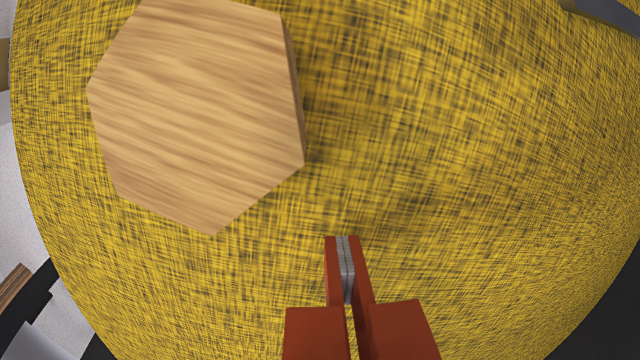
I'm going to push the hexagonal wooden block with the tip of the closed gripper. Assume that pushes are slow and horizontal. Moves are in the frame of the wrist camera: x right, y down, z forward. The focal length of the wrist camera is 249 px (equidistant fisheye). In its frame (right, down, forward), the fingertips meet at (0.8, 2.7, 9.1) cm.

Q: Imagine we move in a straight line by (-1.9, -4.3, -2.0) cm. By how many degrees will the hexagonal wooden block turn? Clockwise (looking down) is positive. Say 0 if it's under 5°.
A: -20

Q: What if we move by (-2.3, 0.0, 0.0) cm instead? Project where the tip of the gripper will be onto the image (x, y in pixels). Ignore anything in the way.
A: (280, 251)

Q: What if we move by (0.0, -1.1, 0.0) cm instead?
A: (340, 223)
